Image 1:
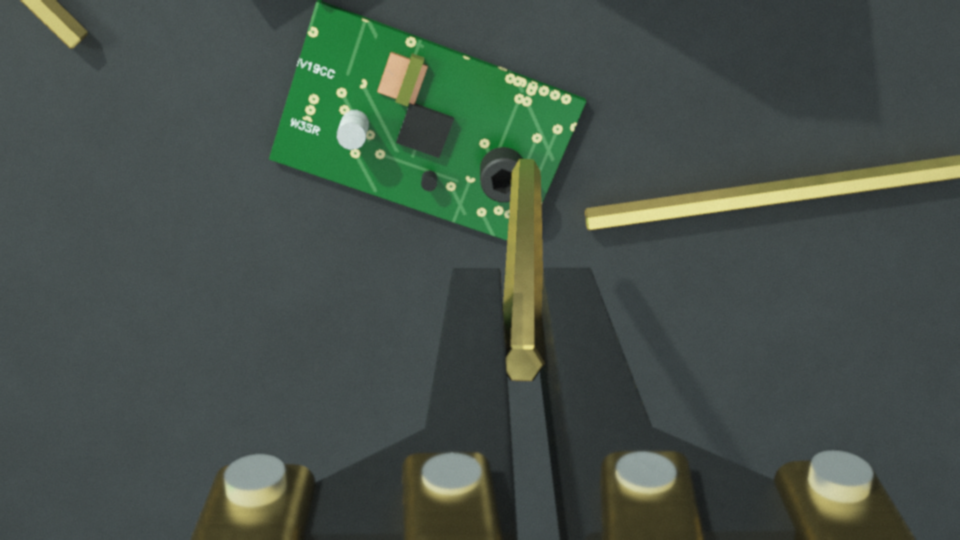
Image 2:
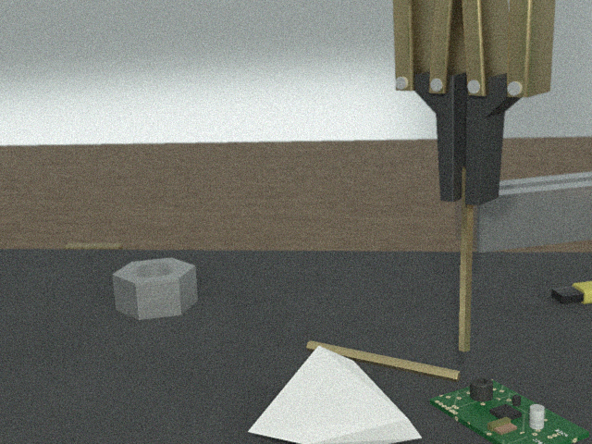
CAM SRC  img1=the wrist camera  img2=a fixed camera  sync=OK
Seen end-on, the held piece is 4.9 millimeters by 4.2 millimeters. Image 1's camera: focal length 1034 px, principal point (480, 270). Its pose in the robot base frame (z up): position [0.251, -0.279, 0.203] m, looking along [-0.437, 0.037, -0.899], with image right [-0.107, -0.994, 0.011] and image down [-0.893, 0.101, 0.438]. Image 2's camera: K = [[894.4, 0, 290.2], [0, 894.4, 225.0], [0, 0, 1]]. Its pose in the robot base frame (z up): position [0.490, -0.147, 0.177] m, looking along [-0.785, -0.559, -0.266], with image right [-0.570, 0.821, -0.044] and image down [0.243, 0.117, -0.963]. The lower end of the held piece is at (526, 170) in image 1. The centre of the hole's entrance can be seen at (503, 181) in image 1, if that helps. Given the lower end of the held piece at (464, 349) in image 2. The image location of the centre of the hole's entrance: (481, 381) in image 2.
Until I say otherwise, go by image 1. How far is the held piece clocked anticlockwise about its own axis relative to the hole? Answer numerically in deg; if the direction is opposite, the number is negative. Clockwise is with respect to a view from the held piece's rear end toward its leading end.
21
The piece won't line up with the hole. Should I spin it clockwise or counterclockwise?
Spin it 21° clockwise.
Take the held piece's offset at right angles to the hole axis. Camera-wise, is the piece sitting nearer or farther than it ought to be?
nearer
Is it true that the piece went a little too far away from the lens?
No
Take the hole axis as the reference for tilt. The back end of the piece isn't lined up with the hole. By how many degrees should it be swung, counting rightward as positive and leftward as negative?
+3°
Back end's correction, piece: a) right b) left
a
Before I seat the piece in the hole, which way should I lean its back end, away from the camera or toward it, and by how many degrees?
Away from the camera, by 5 degrees.
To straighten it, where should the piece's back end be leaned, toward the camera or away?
It should be leaned away from the camera.
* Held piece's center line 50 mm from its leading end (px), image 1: (524, 278)
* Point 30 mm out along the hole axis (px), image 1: (509, 247)
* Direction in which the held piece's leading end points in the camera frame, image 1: [0.05, -0.37, 0.93]
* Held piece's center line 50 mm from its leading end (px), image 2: (466, 230)
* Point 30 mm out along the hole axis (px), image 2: (482, 310)
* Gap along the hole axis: 16 mm
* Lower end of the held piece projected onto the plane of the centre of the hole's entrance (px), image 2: (463, 386)
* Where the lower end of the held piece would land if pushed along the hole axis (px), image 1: (522, 141)
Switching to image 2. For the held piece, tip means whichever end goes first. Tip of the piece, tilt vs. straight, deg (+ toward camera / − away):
-6°
